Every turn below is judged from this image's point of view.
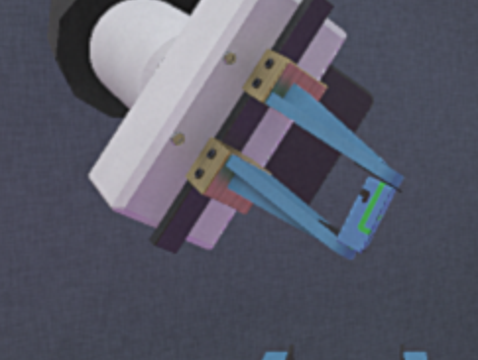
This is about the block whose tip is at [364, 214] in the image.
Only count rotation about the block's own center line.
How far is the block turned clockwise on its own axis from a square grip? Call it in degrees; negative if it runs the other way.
-6
